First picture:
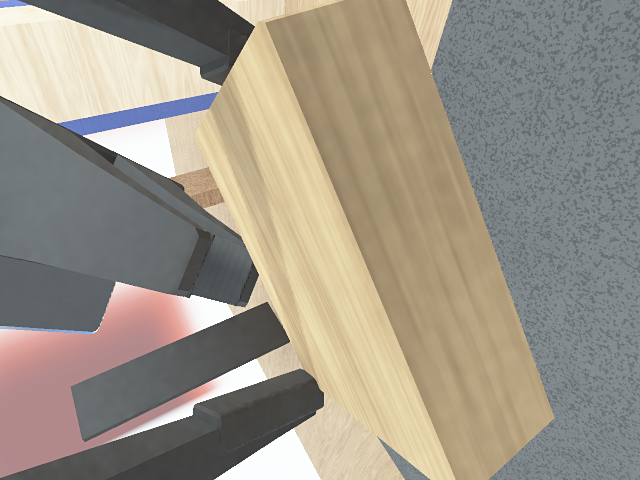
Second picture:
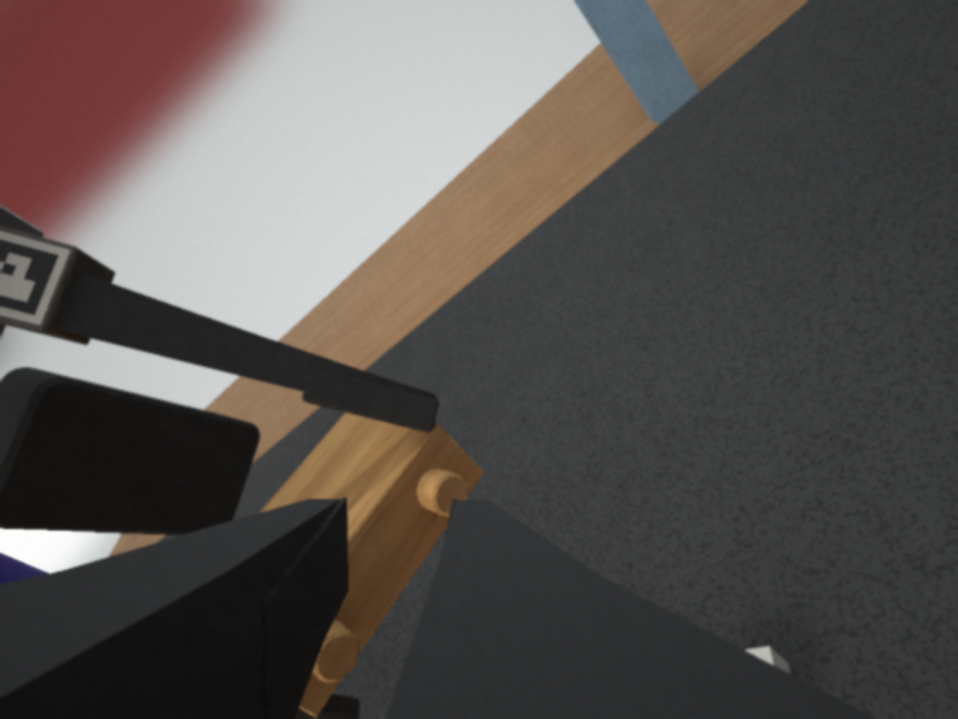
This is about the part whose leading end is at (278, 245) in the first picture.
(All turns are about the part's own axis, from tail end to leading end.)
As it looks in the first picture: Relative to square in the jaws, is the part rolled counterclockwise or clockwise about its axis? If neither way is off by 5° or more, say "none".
Counterclockwise
